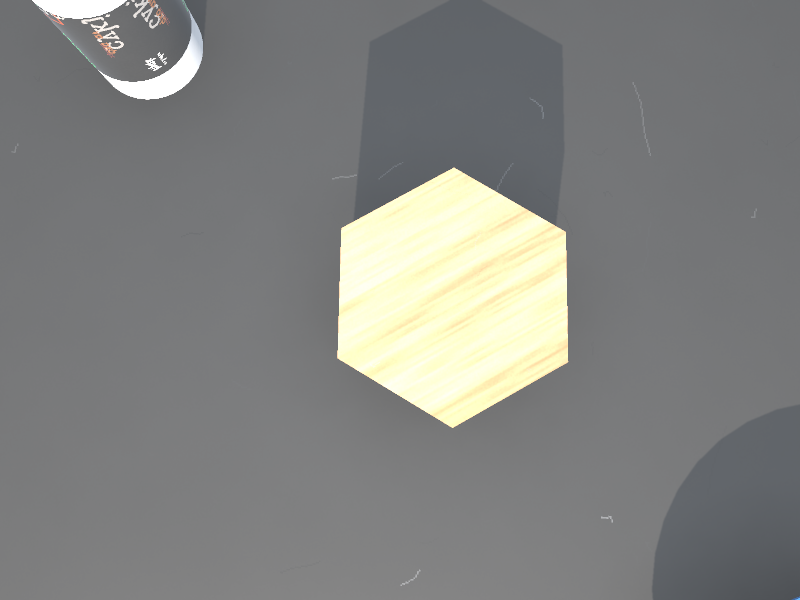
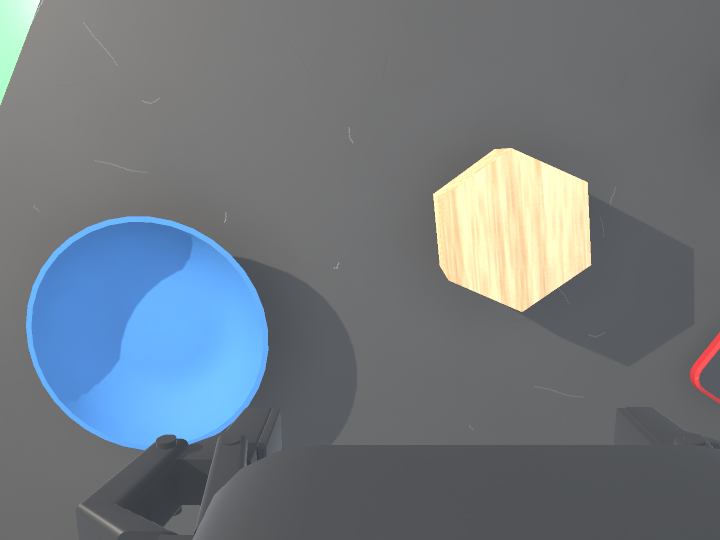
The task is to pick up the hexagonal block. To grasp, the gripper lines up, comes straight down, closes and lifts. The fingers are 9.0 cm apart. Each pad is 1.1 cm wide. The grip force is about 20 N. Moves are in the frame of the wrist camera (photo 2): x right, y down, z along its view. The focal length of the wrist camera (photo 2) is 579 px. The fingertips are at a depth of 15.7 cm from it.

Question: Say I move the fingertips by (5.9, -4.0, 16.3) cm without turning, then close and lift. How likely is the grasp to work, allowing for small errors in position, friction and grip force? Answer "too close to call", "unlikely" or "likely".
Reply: too close to call

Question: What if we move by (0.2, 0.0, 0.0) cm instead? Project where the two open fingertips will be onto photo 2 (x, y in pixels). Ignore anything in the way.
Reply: (287, 427) and (620, 427)

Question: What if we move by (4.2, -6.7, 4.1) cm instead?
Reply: (420, 201) and (685, 198)

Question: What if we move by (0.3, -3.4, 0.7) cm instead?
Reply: (295, 300) and (613, 298)

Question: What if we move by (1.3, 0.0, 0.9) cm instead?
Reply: (331, 419) and (648, 418)

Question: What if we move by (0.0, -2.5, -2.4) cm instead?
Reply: (267, 349) and (661, 347)
